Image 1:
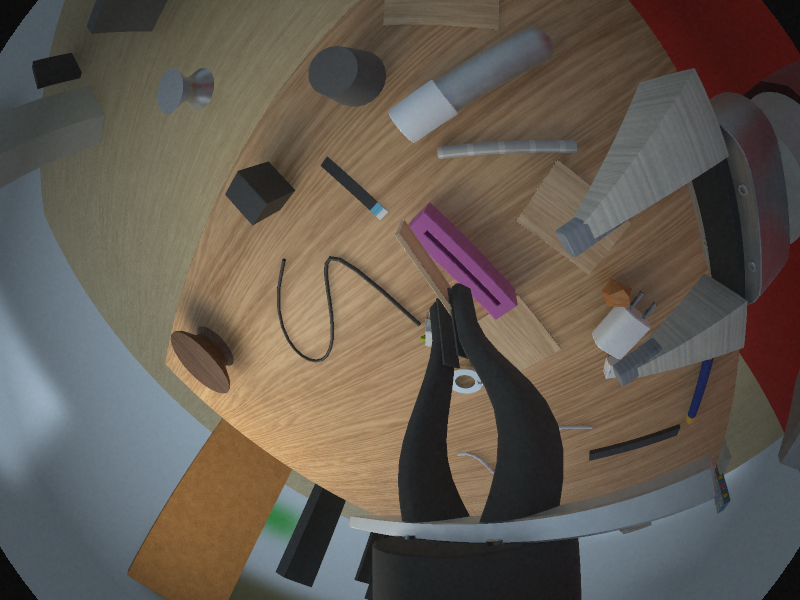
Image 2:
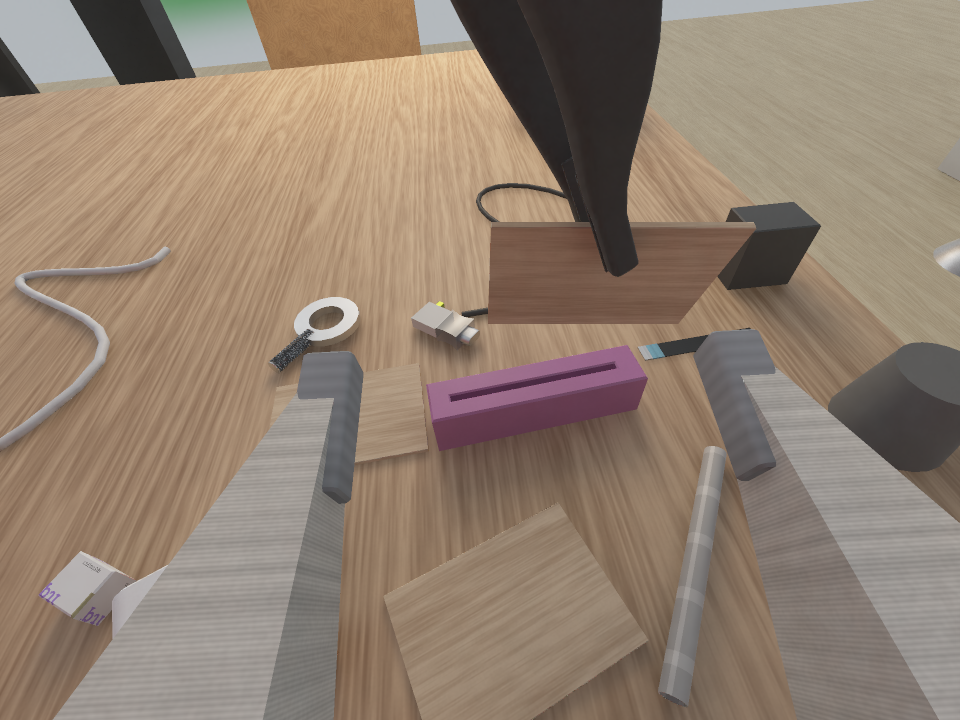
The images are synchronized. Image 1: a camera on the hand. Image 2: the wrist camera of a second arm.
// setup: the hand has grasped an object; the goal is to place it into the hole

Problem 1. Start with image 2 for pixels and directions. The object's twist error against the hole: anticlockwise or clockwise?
The twist error is clockwise.

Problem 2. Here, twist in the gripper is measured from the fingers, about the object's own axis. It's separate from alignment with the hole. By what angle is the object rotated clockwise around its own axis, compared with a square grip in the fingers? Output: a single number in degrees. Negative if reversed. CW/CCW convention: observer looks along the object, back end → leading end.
18

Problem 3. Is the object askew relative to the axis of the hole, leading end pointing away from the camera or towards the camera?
Away

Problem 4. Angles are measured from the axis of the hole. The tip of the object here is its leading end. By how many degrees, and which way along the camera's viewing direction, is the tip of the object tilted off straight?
16° away from the camera

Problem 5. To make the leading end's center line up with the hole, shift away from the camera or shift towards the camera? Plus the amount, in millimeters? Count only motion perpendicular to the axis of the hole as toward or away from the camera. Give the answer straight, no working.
Towards, 8 mm

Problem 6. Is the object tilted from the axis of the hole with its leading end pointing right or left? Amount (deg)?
Left, 6°
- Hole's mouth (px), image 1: (465, 270)
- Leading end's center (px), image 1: (439, 273)
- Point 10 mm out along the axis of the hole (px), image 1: (464, 277)
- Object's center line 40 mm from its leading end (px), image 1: (446, 299)
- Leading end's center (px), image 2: (582, 321)
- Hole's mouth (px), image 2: (534, 381)
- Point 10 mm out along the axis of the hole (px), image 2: (535, 365)
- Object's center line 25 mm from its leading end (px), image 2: (599, 280)
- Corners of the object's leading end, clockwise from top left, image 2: (490, 319), (674, 319), (675, 324), (490, 324)
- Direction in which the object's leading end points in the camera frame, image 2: [0.00, 0.43, 0.90]
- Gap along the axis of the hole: 28 mm
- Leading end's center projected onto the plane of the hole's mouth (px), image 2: (574, 371)
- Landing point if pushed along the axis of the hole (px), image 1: (444, 252)

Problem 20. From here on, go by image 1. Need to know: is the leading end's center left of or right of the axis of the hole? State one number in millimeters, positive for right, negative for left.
-14

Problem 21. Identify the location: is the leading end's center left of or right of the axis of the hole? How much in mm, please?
Left, 14 mm
